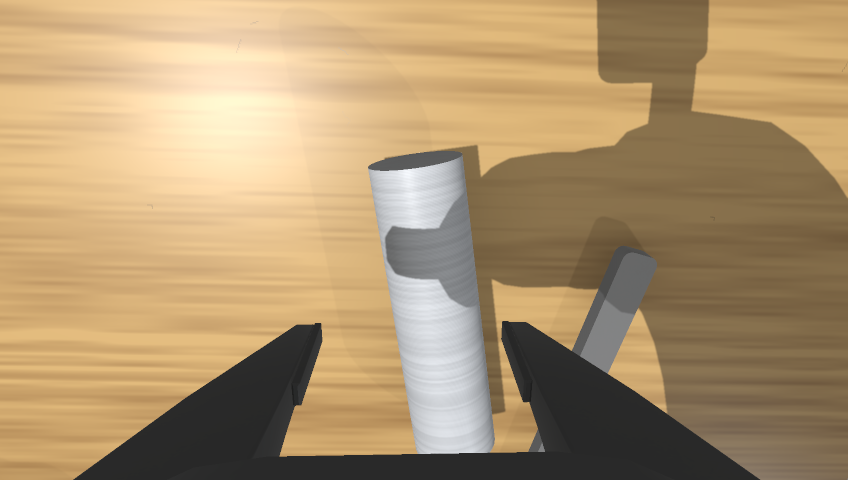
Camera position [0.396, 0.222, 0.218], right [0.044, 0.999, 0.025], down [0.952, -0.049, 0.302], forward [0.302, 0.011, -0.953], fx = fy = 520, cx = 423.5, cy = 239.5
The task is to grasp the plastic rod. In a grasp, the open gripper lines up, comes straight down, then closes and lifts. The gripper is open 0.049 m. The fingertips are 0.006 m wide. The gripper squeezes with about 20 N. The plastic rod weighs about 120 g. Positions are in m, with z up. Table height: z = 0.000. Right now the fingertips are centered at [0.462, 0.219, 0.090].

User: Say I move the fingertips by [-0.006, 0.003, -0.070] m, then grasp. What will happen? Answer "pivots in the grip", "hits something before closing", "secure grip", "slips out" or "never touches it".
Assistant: secure grip

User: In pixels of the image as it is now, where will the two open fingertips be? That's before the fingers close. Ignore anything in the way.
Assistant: [356, 233] and [479, 232]

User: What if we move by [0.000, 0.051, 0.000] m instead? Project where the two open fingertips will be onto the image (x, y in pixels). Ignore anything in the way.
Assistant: [510, 322] and [687, 320]

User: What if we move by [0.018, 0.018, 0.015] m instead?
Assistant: [390, 419] and [579, 416]

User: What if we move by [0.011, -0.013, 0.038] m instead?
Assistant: [237, 469] and [472, 465]

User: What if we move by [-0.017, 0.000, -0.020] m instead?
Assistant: [327, 250] and [490, 248]
